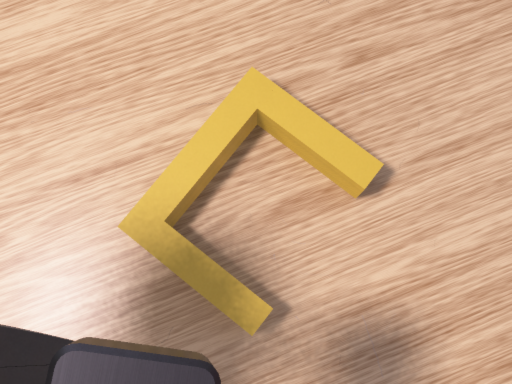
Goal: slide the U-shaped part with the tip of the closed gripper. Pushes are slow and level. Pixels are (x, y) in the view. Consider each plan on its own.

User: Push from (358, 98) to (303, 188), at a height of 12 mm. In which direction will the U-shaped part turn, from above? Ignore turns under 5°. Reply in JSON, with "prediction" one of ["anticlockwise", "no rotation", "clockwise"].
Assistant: {"prediction": "clockwise"}

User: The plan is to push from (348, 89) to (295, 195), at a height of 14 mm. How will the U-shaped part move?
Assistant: It slides, and turns clockwise by about 20° (seen from above).

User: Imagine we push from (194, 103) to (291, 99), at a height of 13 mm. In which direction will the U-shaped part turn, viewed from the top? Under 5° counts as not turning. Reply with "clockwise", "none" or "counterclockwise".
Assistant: clockwise

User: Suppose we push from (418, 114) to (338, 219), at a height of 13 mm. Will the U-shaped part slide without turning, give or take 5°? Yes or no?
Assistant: No
